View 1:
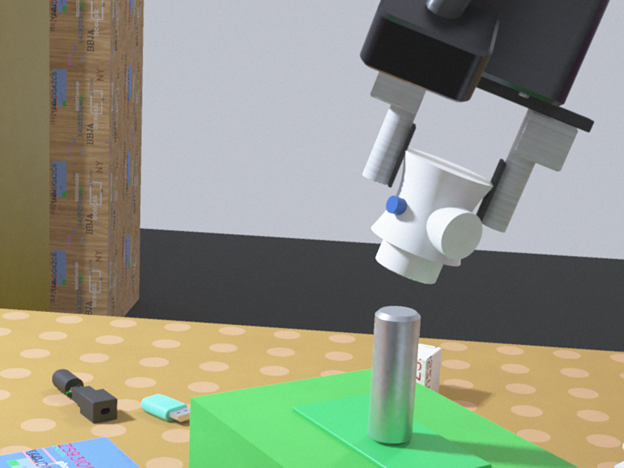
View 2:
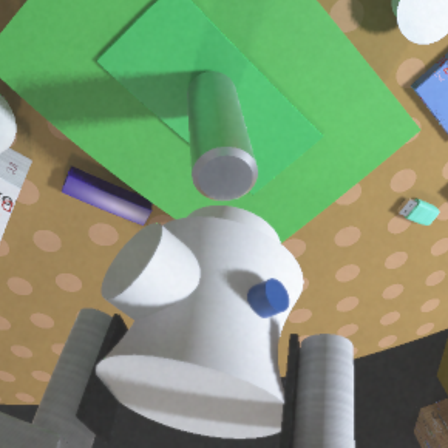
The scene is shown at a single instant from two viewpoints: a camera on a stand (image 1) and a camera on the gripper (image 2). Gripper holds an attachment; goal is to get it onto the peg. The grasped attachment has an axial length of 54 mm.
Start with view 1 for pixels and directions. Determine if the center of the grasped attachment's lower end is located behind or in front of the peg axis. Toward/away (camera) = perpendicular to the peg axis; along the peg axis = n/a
behind
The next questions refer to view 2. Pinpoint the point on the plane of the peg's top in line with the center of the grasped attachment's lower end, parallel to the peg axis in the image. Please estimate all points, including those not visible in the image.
(223, 205)
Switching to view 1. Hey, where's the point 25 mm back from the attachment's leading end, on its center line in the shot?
(425, 223)
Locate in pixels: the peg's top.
(398, 311)
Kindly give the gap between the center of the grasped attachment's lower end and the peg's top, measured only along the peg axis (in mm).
17.7
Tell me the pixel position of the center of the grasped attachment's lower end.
(405, 270)
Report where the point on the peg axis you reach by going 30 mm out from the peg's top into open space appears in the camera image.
(402, 250)
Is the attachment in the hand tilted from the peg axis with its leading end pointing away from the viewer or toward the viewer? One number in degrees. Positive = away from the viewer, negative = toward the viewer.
-2
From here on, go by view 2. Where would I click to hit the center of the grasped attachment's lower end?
(230, 241)
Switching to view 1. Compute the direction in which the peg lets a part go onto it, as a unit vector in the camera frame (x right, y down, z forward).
[-0.05, 0.98, 0.22]
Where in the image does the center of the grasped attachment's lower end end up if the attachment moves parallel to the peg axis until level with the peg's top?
(403, 305)
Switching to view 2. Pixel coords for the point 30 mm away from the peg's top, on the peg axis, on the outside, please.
(238, 242)
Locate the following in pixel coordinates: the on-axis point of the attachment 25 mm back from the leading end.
(214, 307)
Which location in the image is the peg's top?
(225, 178)
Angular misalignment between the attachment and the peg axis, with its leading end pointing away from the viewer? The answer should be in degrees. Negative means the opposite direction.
-2
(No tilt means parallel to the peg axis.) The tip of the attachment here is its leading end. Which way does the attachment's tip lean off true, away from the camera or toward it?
Toward
